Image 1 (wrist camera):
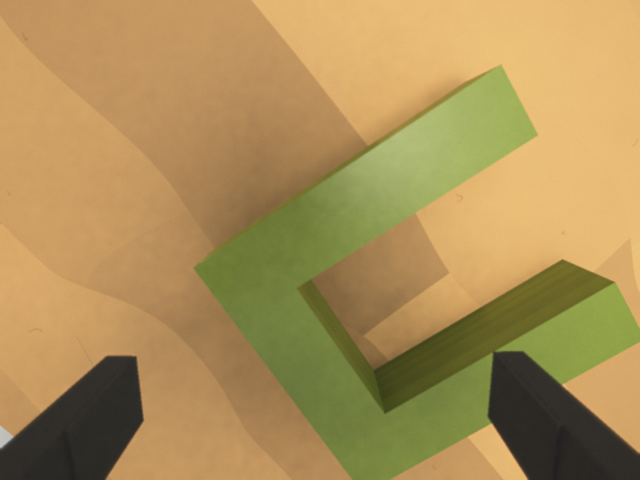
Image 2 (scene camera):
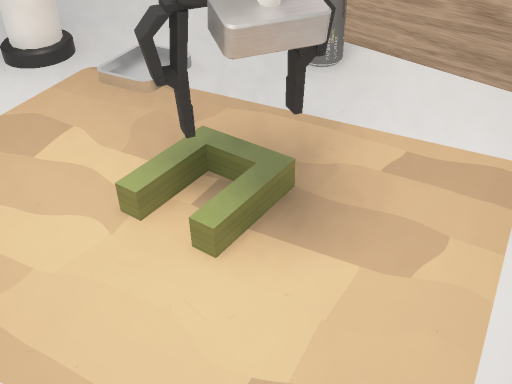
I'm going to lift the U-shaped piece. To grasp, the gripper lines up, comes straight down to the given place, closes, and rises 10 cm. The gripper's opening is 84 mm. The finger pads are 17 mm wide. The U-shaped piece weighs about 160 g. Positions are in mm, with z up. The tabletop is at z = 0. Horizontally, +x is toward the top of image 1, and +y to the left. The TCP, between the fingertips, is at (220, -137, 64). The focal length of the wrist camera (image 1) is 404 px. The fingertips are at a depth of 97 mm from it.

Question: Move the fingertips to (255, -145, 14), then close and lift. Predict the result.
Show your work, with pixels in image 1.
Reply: Open fingertips: (216, 215) and (461, 213)
Their height above the table: 14 mm
Way in: clear.
The fingers overlap it by 14 mm from their tips.
Width at the pads: 57 mm
Once gripped, the pads press on it head-on.
Weight: about 160 g
Center of mass: (393, 302), 39 mm horizontally from the middle of where it's gripped
The pads can hold that.
Answer: It's held firmly, and lifts cleanly.

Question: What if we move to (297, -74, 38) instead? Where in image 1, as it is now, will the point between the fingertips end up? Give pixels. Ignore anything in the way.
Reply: (75, 68)

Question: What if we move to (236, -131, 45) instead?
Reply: (294, 298)

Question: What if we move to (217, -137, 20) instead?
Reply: (316, 324)

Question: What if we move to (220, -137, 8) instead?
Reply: (316, 302)

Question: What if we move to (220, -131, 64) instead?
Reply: (290, 386)

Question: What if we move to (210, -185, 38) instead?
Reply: (473, 368)
